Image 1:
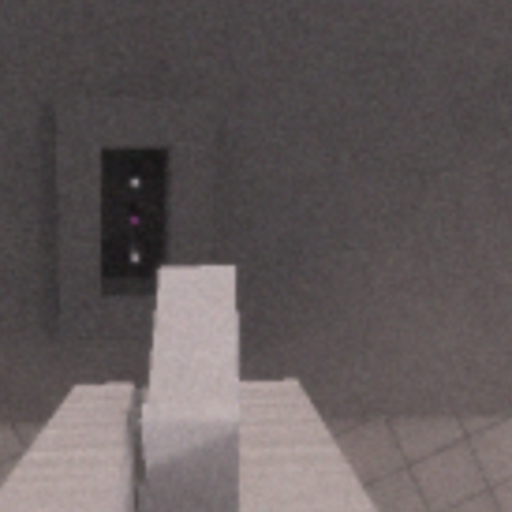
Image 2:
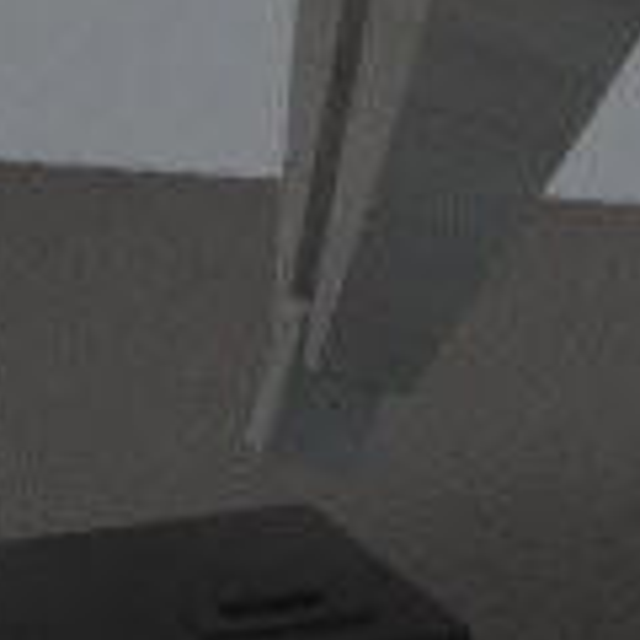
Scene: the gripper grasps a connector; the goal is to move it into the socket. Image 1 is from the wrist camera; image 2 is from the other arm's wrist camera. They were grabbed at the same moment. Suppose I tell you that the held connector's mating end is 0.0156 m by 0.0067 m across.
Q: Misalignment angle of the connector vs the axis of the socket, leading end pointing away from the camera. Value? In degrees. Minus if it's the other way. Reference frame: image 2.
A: +1
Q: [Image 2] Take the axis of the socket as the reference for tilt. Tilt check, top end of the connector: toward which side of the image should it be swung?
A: Left
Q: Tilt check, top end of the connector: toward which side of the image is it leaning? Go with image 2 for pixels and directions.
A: Right
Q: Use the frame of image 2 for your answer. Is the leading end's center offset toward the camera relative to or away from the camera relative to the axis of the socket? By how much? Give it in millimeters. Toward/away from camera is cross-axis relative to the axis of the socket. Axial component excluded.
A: away, 6.9 mm
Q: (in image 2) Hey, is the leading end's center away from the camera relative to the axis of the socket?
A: yes
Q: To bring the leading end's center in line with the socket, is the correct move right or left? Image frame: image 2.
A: left
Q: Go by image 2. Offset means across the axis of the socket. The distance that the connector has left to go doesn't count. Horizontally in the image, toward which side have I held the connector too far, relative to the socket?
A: The right.
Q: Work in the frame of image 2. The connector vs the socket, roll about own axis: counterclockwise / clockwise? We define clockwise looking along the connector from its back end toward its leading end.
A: counterclockwise
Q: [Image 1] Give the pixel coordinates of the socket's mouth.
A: [135, 223]
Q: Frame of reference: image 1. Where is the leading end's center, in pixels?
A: [201, 335]
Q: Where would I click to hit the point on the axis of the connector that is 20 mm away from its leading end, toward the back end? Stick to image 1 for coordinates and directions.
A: [196, 483]
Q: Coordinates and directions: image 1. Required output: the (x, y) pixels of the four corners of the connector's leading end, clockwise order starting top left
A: [160, 265], [235, 263], [238, 398], [170, 399]
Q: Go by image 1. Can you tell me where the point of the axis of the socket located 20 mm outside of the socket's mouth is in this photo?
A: [146, 268]
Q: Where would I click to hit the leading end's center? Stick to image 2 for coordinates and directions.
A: [299, 458]
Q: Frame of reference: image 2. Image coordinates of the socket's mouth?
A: [273, 604]
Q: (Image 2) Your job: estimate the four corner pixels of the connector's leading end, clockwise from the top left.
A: [243, 441], [336, 459], [354, 475], [260, 458]
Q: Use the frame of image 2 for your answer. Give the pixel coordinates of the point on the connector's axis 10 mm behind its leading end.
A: [319, 395]
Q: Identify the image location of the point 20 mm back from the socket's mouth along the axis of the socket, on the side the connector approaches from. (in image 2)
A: [267, 471]
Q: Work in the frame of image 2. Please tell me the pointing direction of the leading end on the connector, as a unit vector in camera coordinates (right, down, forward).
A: [-0.30, 0.92, 0.25]
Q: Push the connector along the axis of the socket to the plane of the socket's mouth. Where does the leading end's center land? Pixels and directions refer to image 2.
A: [304, 588]
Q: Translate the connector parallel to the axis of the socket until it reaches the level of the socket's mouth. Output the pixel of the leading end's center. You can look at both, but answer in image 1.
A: [182, 281]
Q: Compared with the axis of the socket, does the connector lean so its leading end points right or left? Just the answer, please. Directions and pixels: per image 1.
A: right
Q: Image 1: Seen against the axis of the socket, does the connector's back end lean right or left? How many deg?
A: left, 7°
